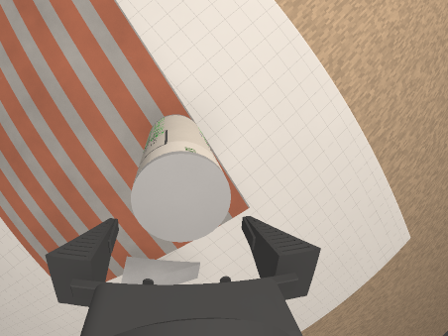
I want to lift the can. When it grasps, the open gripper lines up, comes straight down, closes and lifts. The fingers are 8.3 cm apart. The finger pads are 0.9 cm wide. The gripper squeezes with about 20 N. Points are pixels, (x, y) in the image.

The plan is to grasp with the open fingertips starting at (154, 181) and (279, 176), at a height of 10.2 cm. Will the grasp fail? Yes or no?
Yes
